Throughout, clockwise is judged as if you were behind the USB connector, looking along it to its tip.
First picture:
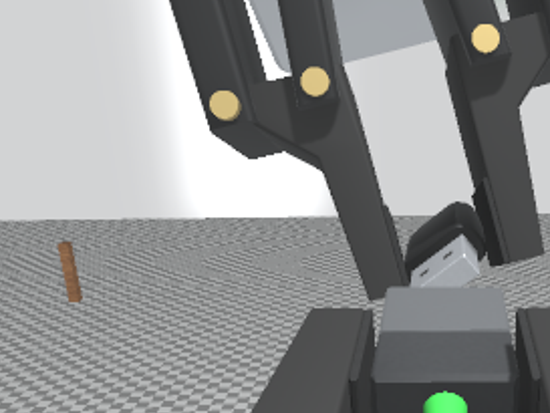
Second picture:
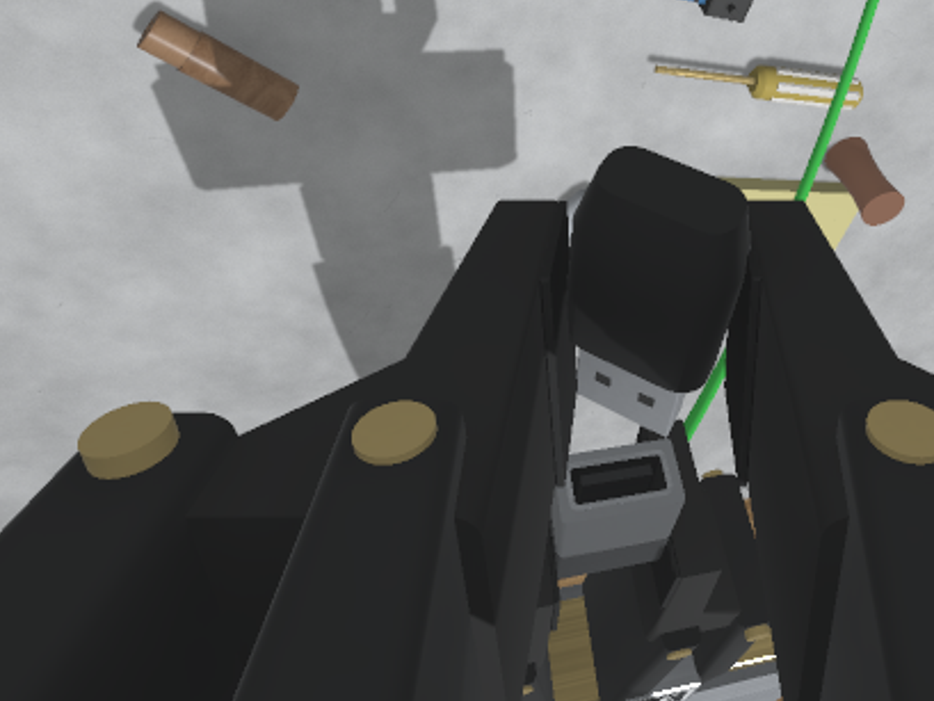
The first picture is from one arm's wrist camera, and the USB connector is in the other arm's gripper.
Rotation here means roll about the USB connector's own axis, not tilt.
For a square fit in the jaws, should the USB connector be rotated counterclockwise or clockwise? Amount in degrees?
25° counterclockwise
